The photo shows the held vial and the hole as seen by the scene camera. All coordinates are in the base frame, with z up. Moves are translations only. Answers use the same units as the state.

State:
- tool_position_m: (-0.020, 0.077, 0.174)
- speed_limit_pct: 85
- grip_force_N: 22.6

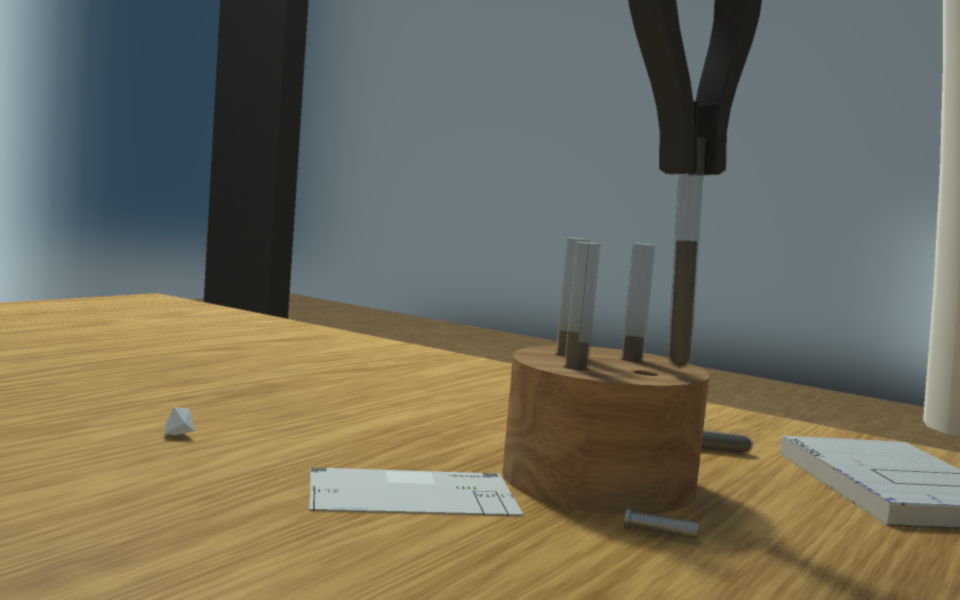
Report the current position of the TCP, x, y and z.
(-0.020, 0.077, 0.174)
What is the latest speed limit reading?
85%
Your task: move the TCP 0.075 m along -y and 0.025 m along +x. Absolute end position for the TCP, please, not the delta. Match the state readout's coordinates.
(0.005, 0.002, 0.174)
